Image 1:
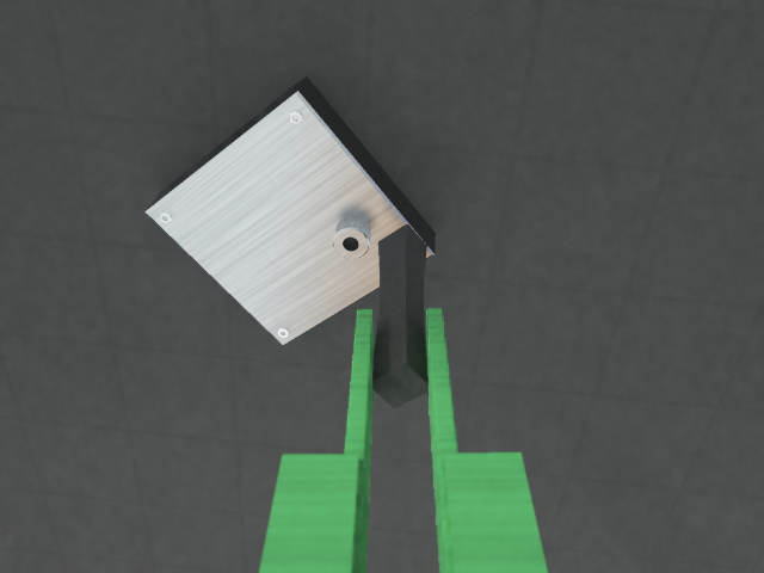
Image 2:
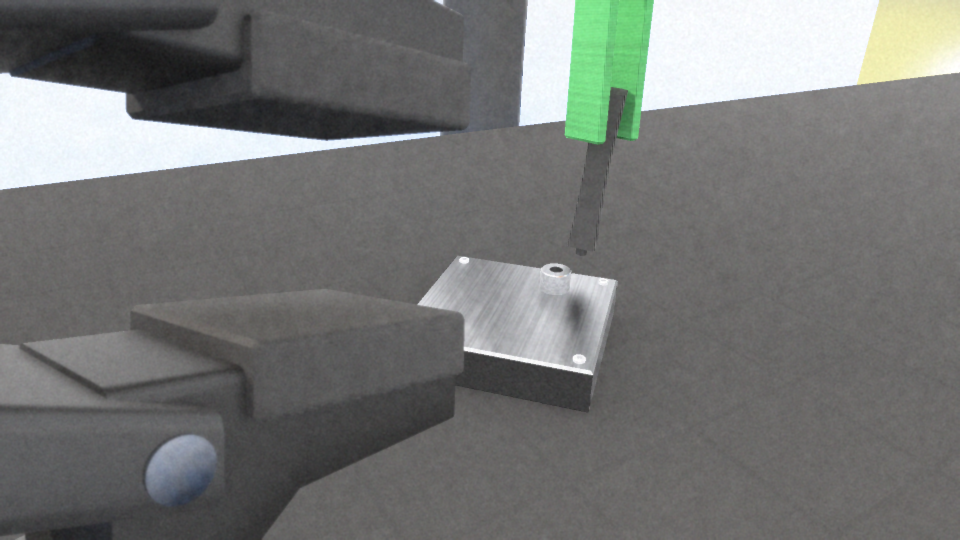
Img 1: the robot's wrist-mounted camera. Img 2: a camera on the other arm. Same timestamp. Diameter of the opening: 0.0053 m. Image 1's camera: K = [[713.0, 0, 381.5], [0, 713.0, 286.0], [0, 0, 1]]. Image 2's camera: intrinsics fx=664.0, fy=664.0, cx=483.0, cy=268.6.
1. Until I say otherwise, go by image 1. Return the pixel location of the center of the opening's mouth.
(350, 244)

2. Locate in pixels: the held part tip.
(402, 236)

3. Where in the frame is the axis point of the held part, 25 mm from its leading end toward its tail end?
(401, 284)

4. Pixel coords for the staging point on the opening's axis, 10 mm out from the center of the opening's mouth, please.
(347, 260)

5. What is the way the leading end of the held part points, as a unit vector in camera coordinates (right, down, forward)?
[0.03, -0.61, 0.79]

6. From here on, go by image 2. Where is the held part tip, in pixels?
(580, 253)

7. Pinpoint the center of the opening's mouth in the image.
(556, 269)

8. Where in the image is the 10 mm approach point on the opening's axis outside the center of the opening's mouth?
(558, 246)

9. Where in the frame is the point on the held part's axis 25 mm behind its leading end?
(591, 196)

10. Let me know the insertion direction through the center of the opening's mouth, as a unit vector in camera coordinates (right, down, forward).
[-0.03, 0.90, 0.44]

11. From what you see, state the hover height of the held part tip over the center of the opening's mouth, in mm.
1.2

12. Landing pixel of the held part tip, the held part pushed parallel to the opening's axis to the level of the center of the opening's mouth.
(580, 256)

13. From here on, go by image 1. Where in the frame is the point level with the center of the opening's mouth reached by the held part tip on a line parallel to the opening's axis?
(402, 234)

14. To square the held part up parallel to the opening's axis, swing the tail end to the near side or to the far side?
Near side

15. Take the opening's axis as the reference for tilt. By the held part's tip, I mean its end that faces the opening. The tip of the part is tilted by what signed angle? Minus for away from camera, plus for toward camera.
+3°

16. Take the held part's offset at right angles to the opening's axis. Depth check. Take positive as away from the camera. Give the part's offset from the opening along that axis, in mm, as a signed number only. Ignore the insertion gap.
-6.8

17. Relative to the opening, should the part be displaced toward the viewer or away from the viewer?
Away from the viewer

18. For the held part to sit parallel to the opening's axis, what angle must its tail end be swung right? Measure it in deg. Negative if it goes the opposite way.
-3

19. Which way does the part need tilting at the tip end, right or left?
Right

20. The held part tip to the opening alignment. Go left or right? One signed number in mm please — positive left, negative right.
+16.0

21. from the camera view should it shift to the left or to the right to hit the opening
to the left

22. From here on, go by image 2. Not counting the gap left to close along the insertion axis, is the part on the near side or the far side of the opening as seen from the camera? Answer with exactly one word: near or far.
far

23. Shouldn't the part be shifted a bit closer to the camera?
Yes
